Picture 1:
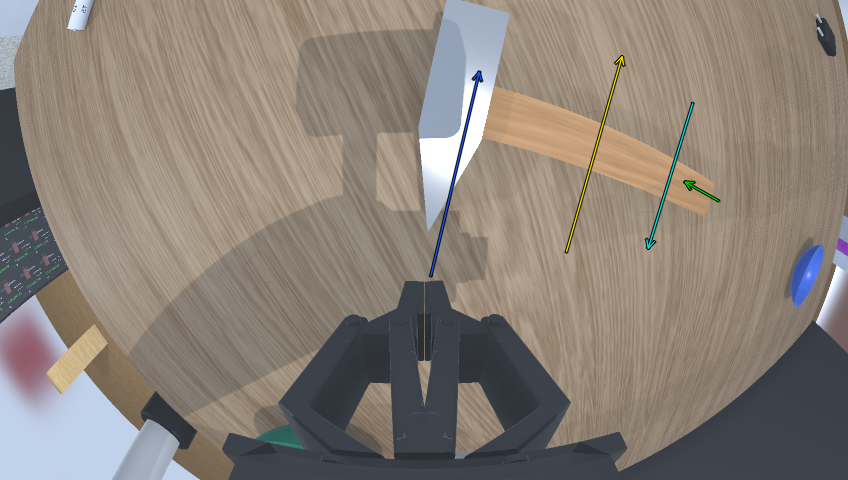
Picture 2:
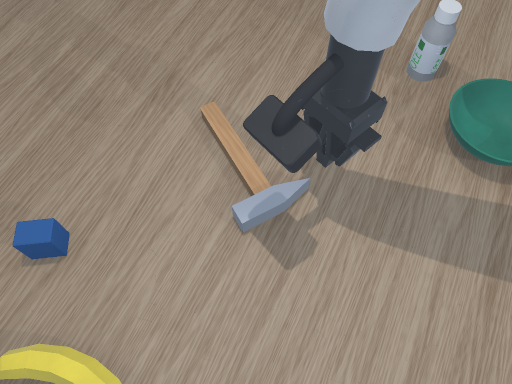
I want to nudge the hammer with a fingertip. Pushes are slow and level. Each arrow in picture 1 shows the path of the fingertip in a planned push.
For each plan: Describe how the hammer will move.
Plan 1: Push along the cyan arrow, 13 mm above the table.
It slides, and turns clockwise by about 30° (seen from above).
